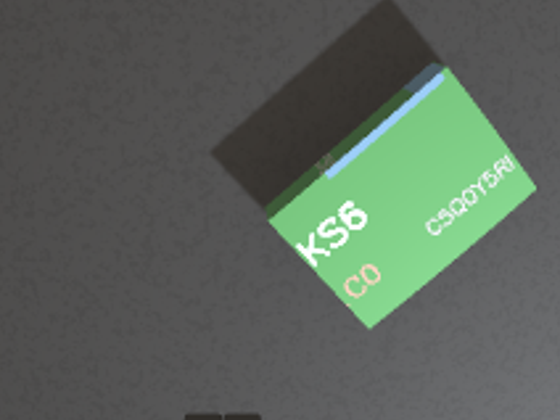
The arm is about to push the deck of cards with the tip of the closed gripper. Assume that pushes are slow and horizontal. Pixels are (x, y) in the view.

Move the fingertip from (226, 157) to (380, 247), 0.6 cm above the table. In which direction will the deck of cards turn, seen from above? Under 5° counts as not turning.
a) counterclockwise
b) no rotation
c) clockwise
a
